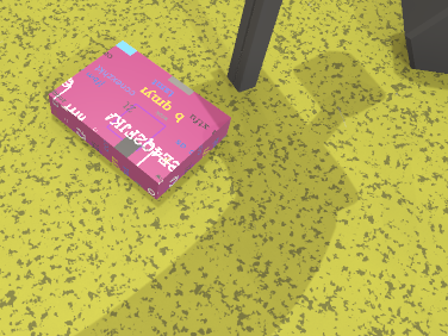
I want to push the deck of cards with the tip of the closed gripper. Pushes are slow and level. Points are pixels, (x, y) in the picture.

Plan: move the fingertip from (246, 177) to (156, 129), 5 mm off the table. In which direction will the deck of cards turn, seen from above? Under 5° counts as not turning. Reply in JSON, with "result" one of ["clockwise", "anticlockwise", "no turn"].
{"result": "no turn"}
